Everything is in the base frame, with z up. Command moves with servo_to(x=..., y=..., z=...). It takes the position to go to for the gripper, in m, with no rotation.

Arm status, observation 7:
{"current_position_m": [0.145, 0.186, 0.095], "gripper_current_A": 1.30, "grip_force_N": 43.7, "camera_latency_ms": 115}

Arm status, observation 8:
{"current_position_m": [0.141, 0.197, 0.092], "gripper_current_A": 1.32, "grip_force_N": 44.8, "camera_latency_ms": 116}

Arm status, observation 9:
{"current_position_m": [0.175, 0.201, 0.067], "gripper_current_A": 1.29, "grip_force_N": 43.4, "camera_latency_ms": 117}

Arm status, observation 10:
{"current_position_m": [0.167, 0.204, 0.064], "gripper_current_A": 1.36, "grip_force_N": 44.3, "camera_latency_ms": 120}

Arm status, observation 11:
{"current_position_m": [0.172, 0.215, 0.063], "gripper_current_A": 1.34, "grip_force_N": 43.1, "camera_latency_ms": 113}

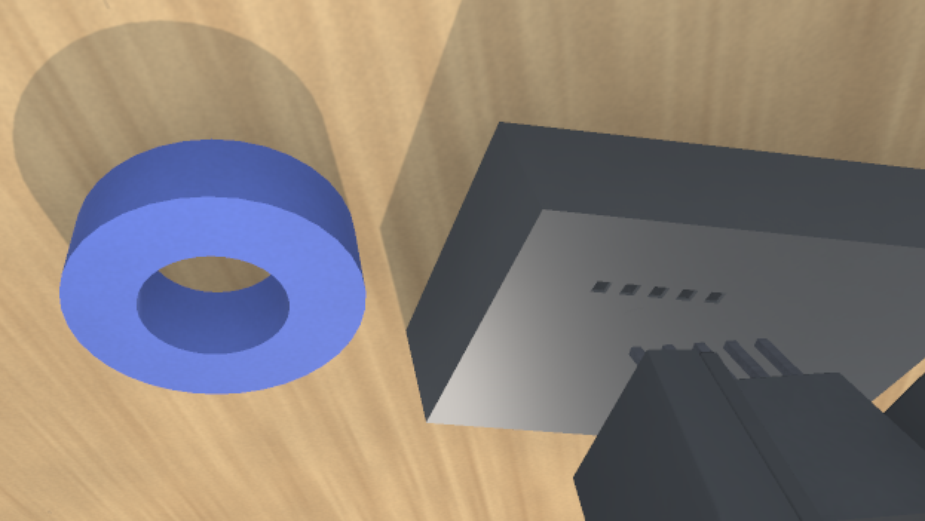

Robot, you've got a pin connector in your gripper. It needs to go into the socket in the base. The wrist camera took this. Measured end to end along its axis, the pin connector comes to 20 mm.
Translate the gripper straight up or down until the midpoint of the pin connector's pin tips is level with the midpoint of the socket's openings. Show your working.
Now at [0.172, 0.215, 0.063]
Move by [0.000, 0.000, -0.008]
x: 0.172 + 0.000 = 0.172
y: 0.215 + 0.000 = 0.215
z: 0.063 - 0.008 = 0.055
Final answer: servo_to(x=0.172, y=0.215, z=0.055)
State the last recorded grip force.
43.1 N
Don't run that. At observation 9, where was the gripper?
[0.175, 0.201, 0.067]
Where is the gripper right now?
[0.172, 0.215, 0.063]
